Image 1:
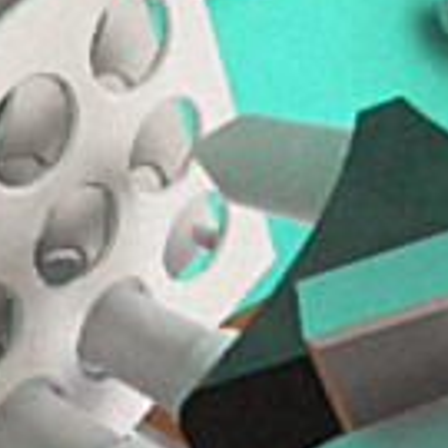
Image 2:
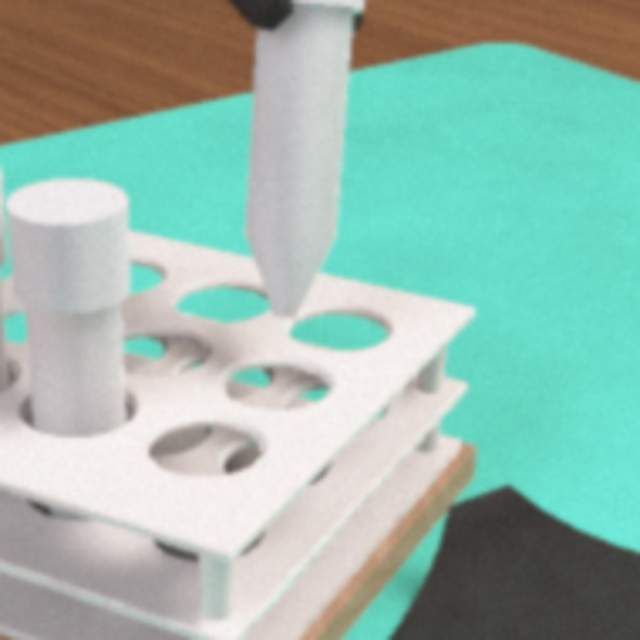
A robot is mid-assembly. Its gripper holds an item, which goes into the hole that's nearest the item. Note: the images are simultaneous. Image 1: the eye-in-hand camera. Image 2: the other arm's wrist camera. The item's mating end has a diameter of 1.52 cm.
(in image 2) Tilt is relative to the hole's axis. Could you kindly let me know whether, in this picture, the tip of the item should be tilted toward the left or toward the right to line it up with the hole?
The tip should be tilted toward the right.
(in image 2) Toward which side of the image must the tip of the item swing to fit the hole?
Right
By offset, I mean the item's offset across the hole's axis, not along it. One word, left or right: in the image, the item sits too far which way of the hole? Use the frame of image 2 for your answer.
right
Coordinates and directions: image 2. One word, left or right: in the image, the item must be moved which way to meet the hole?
left
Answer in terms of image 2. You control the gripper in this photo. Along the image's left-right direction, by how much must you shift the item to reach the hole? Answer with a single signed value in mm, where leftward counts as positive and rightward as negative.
+1 mm
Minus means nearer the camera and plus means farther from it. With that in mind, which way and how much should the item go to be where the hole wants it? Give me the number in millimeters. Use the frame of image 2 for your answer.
-5 mm
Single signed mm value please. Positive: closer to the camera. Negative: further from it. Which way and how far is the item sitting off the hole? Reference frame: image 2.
-5
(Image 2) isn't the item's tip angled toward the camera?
yes
